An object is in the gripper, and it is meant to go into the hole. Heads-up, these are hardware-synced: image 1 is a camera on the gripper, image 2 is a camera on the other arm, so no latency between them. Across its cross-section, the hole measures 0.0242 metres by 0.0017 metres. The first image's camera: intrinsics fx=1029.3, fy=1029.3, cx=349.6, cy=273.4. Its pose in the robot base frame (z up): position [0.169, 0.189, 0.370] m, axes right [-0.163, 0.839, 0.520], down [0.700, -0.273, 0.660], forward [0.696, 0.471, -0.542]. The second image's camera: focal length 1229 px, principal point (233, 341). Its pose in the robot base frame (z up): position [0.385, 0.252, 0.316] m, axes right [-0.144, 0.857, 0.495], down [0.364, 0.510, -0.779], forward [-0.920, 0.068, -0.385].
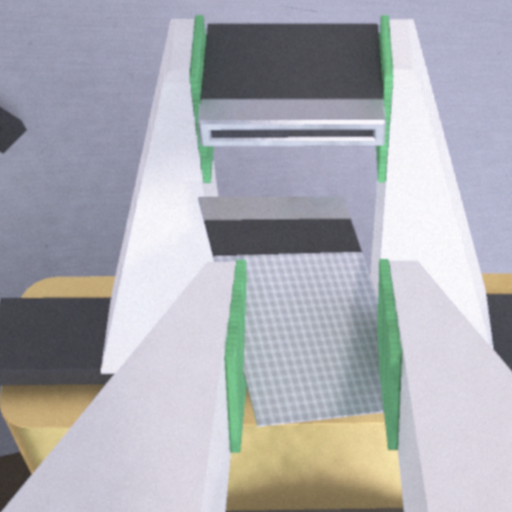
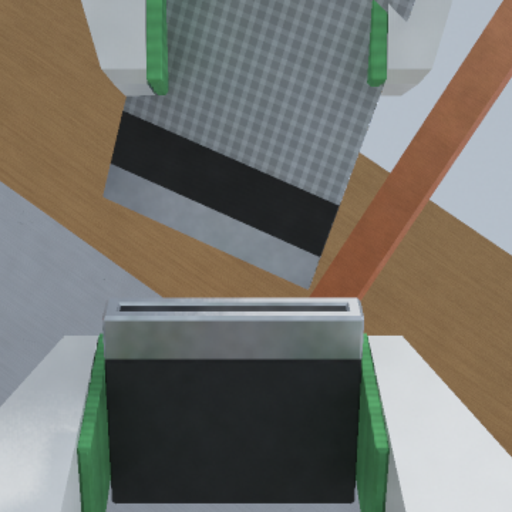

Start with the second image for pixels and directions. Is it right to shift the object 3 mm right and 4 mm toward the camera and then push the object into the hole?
No. That move goes the wrong way. Tilt the object's back end 15° left and 11° away from the camera, pivoting on its tip. Turn it 21° counterclockwise, as seen from its back end. Shift the object 3 mm right and 4 mm away from the camera. Then push it straight in.
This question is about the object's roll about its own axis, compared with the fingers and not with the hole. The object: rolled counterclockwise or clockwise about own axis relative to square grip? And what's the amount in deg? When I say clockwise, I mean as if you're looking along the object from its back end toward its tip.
Clockwise, 22°
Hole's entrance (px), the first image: (292, 134)
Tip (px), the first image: (273, 197)
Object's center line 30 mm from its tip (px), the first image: (328, 380)
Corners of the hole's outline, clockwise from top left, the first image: (210, 131), (373, 130), (373, 138), (211, 139)
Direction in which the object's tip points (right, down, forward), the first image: [-0.28, -0.84, 0.46]
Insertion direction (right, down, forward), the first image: [-0.03, -0.77, 0.63]
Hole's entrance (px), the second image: (233, 306)
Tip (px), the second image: (204, 241)
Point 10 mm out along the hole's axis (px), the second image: (233, 219)
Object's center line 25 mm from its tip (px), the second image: (273, 12)
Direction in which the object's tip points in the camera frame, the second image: [-0.26, 0.77, 0.59]
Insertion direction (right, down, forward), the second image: [0.00, 0.89, 0.46]
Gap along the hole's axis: 9 mm
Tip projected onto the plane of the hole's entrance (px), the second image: (205, 322)
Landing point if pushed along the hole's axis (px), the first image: (274, 154)
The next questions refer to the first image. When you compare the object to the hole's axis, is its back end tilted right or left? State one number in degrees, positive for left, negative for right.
-15
